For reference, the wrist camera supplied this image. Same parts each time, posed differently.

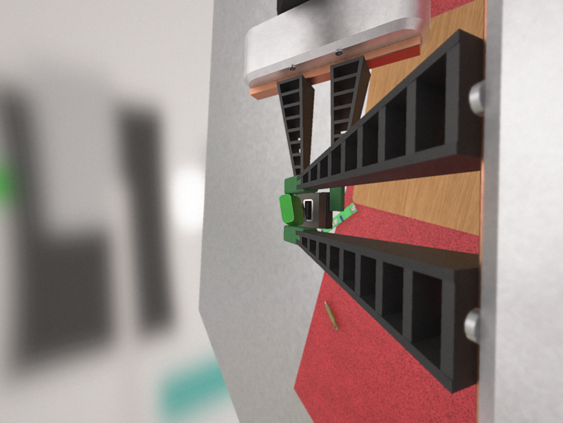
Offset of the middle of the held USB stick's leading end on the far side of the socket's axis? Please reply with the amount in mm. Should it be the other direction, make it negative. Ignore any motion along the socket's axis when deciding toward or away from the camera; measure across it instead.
1.9
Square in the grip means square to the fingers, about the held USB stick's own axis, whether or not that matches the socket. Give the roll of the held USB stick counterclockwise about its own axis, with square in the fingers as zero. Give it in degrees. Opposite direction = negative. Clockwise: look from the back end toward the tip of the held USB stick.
12
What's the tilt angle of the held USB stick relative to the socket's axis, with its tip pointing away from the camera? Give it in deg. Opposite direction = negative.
11
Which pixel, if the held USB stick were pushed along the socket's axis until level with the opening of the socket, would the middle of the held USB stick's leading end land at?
(305,213)

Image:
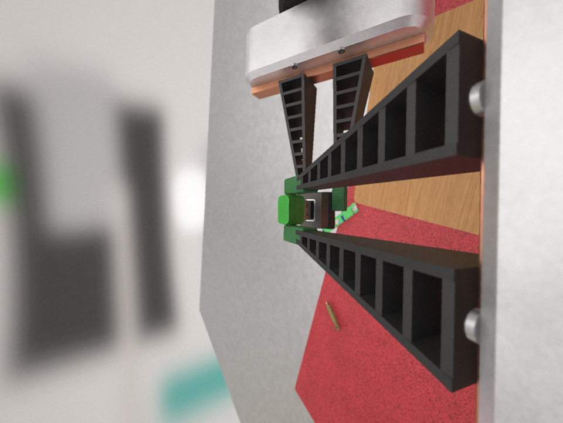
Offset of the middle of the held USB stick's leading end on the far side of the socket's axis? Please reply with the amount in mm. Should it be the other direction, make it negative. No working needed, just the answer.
0.0
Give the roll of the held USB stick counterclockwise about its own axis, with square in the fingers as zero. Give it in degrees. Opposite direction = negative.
0
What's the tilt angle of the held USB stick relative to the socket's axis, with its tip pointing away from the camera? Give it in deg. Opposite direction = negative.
0
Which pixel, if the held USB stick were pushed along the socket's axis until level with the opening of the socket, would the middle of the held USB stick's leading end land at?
(310,210)

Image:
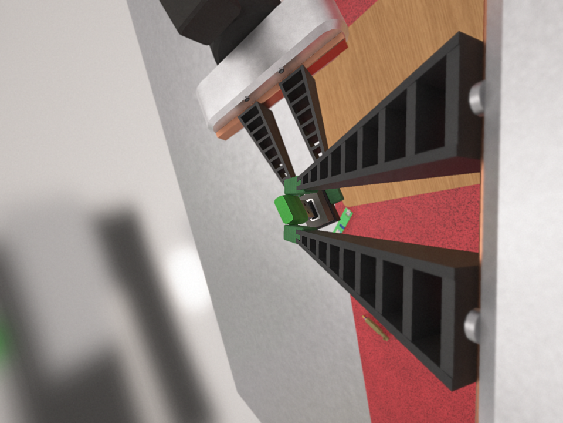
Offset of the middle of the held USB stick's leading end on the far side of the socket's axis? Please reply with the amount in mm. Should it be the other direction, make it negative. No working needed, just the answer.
0.2
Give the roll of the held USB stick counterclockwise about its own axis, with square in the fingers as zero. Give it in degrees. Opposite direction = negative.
29
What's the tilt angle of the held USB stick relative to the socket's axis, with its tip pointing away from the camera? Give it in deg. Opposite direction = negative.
-2
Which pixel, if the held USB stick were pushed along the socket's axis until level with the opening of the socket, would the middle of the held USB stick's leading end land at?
(311,209)

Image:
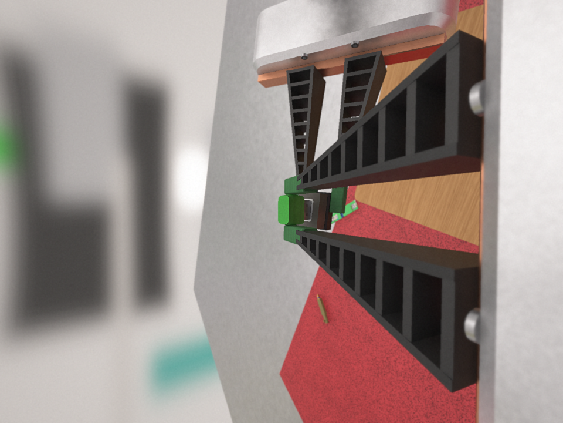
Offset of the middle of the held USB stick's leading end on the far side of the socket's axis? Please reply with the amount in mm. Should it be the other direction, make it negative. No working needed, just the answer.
-0.2
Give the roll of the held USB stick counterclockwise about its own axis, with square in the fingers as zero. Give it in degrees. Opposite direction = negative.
0
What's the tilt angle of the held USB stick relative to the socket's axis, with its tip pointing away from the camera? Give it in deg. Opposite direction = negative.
0
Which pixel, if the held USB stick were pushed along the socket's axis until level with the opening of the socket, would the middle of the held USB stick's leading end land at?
(307,210)

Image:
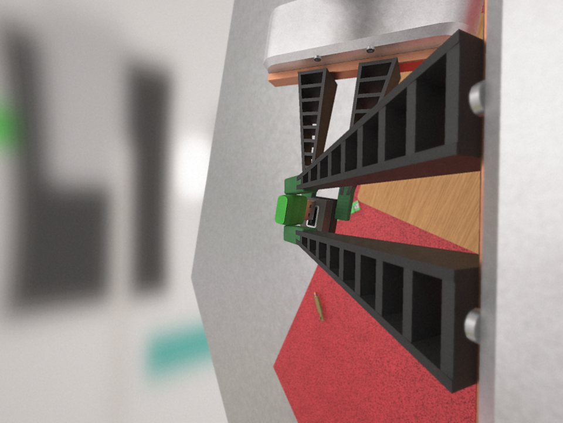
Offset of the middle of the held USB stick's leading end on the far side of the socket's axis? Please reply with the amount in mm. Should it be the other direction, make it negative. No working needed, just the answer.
-0.1
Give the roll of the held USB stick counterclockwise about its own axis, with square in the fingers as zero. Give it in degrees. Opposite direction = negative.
-11
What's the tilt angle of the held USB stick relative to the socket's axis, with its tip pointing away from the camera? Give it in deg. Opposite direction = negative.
-9
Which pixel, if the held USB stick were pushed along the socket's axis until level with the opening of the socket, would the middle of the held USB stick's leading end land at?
(312,209)

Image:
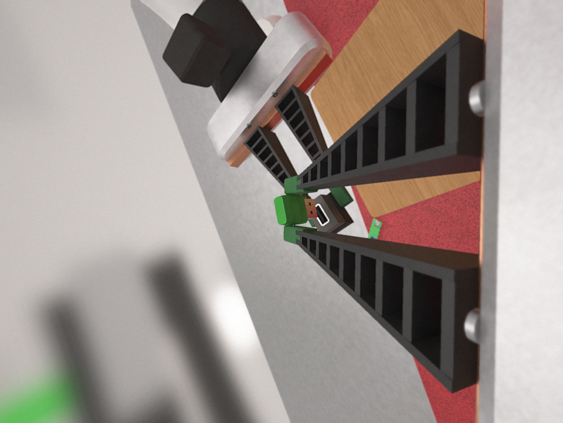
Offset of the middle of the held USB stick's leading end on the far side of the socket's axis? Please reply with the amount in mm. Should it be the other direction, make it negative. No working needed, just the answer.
-0.6
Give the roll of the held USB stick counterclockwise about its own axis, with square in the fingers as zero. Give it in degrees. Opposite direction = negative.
13
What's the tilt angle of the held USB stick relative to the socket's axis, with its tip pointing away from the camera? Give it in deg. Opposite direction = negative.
-7
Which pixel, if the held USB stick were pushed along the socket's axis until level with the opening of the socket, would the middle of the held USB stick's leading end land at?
(321,208)

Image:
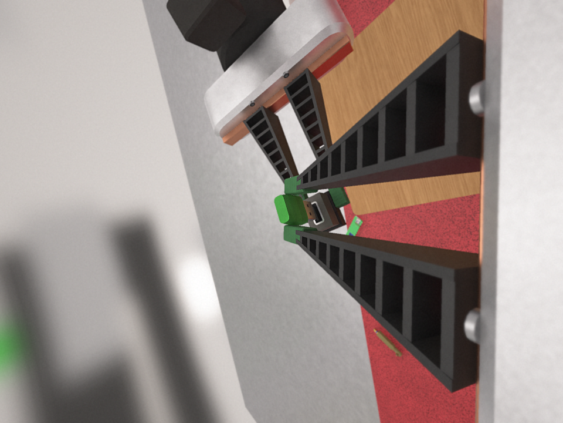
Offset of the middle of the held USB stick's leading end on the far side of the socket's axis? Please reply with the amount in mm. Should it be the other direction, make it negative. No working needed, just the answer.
1.5
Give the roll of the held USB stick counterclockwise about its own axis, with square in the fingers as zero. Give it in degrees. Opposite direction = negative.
23
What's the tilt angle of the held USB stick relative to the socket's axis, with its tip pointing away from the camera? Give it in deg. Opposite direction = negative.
-7
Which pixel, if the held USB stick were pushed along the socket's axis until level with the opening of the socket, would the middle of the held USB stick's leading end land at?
(313,211)

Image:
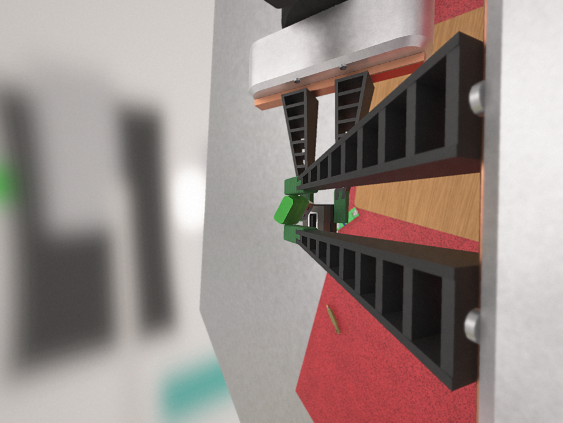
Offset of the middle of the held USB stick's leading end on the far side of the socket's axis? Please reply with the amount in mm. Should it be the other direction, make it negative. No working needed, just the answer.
-0.5
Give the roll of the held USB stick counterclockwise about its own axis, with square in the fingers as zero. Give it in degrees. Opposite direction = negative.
-30
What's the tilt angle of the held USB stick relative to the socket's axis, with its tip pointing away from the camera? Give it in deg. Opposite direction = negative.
0
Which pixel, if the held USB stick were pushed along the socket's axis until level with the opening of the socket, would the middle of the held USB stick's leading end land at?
(312,210)
